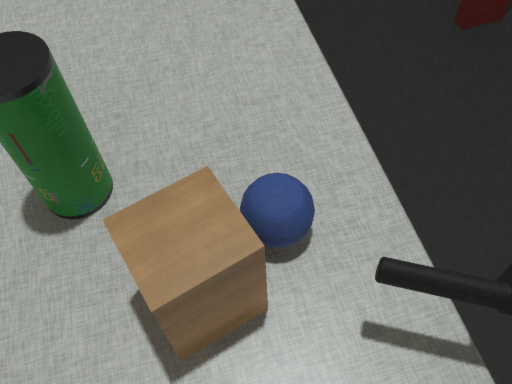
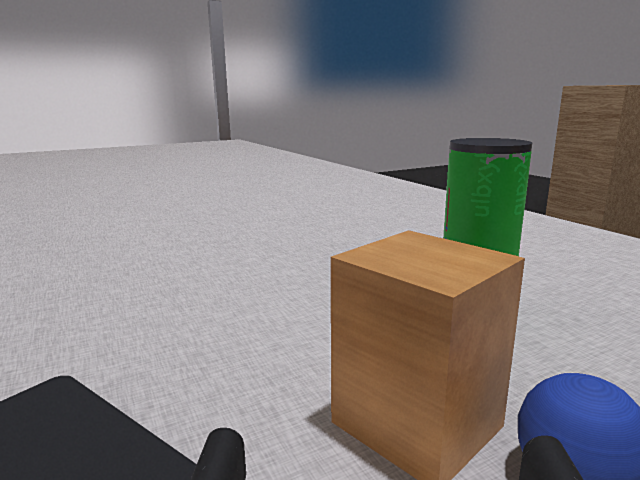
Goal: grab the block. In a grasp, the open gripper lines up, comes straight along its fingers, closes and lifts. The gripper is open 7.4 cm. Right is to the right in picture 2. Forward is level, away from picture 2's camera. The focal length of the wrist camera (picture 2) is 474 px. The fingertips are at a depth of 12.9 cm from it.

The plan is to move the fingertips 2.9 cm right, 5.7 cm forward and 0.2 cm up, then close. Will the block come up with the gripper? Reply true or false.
false
